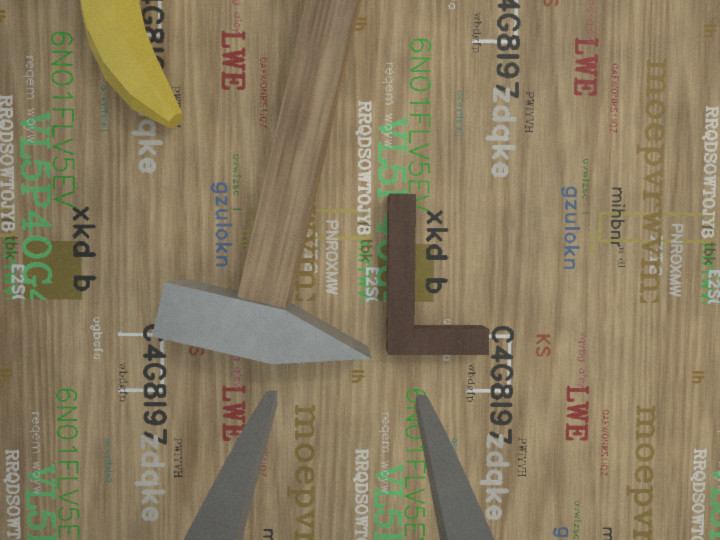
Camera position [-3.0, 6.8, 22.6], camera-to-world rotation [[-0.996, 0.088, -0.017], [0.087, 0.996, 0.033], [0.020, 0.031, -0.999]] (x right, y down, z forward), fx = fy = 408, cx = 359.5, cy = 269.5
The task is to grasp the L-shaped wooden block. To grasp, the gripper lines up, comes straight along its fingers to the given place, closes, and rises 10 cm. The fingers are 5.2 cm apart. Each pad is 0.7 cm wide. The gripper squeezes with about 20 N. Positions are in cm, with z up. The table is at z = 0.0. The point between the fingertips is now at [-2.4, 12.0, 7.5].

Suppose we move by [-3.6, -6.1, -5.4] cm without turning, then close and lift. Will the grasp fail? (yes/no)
yes

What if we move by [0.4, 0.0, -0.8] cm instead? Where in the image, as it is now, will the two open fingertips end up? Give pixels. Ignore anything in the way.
[271, 390] and [403, 393]

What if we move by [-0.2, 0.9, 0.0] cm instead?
[284, 420] and [422, 423]
